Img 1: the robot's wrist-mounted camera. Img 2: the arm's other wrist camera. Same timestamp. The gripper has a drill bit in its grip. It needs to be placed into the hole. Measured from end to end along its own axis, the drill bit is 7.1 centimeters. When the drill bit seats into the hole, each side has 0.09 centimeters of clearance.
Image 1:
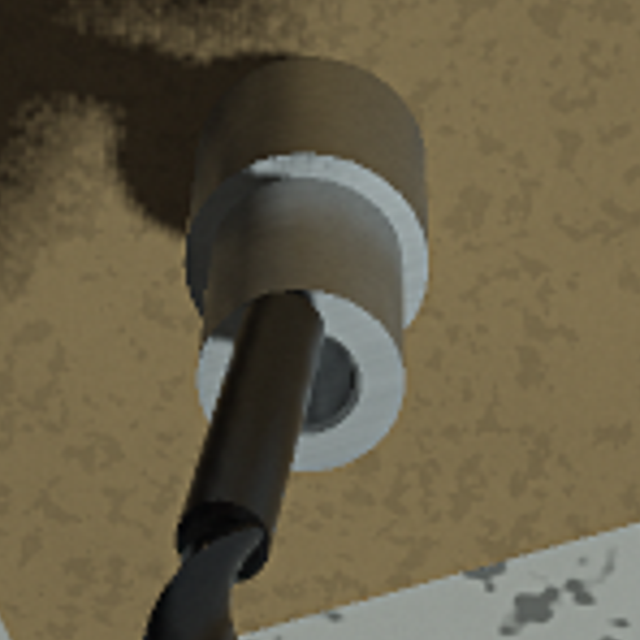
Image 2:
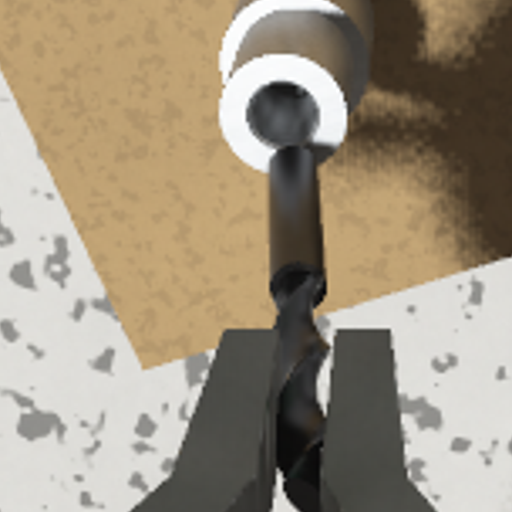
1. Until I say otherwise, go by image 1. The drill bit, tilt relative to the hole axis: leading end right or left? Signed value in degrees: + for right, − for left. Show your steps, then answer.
Leading end at x=284, y=326
30 mm back along its center line: x=225, y=531
If it were straight, that would be at x=270, y=548
The difference has a component of 45.5 px left
At about 15.54 px/mm, that's 45.5 / 15.54 = 2.9 mm
Its back end leans asin(2.9 / 30) = 6° that way, so its leading end points right
So: 6
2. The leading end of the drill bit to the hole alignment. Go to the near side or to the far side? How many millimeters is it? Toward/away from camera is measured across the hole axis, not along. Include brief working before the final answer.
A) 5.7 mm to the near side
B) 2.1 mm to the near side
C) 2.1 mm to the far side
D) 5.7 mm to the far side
Image 1: leading end at x=284, y=326, hole at x=300, y=382
Image 2: leading end at x=292, y=167, hole at x=283, y=115
Let g be the gap along the axis, d the offset away from image 1's camera, and s the offset to the right in image 1
s ≈ -1.5 mm
In image 1 it looks -4.0 mm out along the axis: 0.49 g + 0.87 d + 0.01 s = -4.0
In image 2 it looks 5.7 mm out along the axis: 0.35 g - 0.92 d + 0.18 s = 5.7
Solving: g = 2.0 mm, d = -5.7 mm
So: D
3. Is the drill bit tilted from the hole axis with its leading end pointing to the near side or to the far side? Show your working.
If it were straight, the drill bit would be seen about 28° from end-on
It's seen about 27° from end-on
Its back end leans 28 - 27 = 1° to the near side, so its leading end points to the far side
So: Far side
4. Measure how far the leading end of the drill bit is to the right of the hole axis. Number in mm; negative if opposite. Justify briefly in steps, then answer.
Leading end at x=284, y=326, hole at x=300, y=382
Gap along the axis ≈ 2.0 mm
Pushed straight in, it lands at x=284, y=313
Its miss has a component of 19.7 px left
Scale that way ≈ 13.52 px/mm
Offset = 19.7 / 13.52 = 1.5 mm
So: -1.5
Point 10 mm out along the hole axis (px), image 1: x=297, y=451
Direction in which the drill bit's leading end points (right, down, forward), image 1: [0.10, -0.55, 0.83]
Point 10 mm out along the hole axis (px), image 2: x=276, y=145
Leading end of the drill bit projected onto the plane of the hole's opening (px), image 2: x=294, y=161
